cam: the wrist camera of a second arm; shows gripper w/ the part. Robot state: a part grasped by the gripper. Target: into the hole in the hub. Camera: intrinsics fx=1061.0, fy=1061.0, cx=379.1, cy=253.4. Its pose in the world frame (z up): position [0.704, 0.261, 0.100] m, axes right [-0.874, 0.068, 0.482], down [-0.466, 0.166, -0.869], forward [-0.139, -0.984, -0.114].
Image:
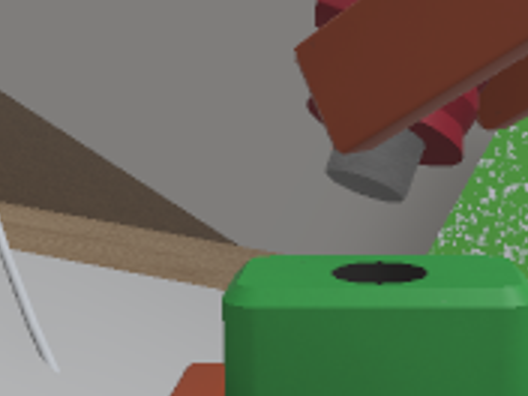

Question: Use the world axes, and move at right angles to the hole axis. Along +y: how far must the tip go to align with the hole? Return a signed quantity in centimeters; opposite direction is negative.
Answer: 0.13
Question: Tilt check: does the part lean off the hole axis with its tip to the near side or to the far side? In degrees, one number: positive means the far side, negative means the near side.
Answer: -23
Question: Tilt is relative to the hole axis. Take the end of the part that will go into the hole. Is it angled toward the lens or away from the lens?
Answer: Toward the lens
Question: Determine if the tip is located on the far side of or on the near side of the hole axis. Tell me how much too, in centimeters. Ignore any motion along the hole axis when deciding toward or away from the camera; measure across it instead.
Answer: Far side, 0.11 cm
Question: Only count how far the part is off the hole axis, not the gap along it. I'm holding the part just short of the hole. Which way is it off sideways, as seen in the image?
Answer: Left.
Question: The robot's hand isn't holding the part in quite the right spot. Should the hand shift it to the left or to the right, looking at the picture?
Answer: It should shift it to the right.
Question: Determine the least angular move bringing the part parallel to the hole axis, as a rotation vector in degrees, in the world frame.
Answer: [-18, 21, 9]
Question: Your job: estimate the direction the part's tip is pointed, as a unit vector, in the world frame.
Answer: [-0.12, 0.30, -0.95]
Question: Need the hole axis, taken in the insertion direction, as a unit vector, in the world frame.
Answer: [-0.49, -0.05, -0.87]
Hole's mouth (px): [379, 272]
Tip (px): [364, 186]
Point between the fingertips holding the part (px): [404, 96]
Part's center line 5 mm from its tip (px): [375, 158]
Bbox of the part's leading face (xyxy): [326, 169, 403, 202]
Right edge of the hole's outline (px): [428, 272]
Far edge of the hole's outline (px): [379, 261]
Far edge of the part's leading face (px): [359, 194]
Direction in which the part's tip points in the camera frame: [-0.33, 0.93, -0.17]
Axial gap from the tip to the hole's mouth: 1.39 cm
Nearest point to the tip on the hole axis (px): [379, 187]
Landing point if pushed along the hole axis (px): [364, 270]
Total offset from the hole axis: 0.27 cm
